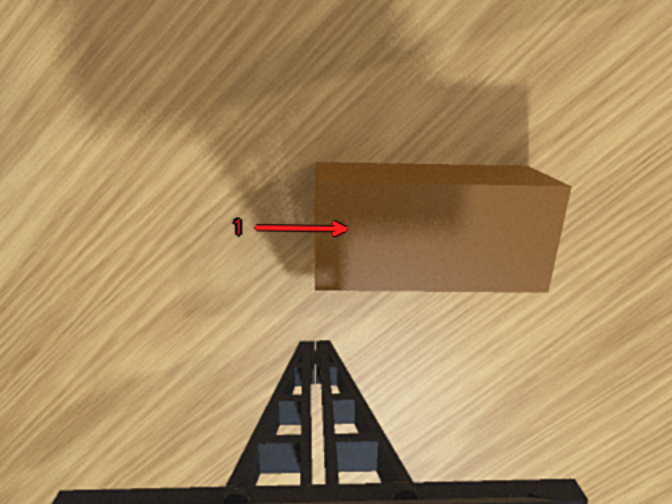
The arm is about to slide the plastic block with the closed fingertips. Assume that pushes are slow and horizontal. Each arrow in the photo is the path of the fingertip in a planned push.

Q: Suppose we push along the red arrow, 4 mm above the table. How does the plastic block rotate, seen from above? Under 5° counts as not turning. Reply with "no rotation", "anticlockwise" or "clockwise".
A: no rotation
